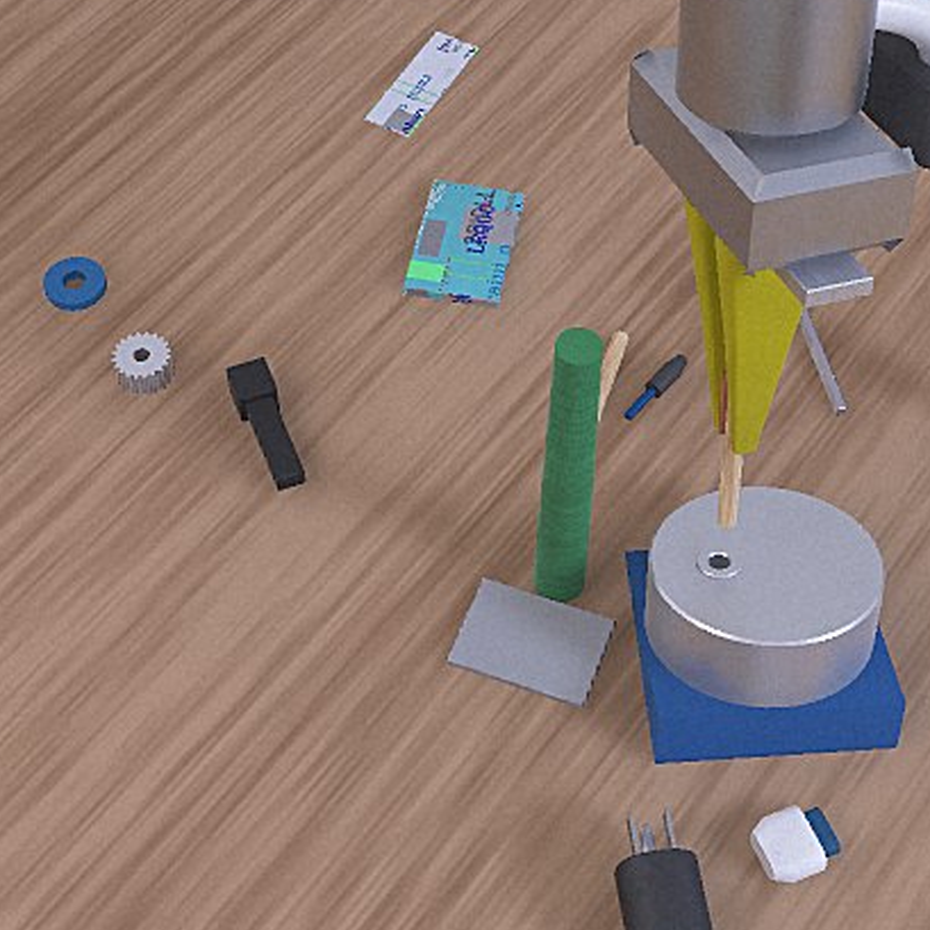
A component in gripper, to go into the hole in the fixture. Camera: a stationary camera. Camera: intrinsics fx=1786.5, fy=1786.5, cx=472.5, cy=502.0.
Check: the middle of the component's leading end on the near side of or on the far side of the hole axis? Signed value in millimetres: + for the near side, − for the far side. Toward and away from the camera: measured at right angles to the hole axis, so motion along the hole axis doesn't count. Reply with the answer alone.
-0.5

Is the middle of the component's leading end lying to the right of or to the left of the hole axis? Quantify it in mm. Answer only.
1.2 mm right

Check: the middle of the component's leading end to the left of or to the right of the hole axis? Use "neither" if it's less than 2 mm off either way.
neither
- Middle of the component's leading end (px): (726, 522)
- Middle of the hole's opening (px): (719, 560)
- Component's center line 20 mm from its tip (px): (730, 479)
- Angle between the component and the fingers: 1°
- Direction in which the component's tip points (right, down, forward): [0.02, 0.75, 0.66]
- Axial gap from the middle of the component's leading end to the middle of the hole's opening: 17.9 mm
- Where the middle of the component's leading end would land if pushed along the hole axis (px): (722, 560)
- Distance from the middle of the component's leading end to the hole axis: 1.3 mm
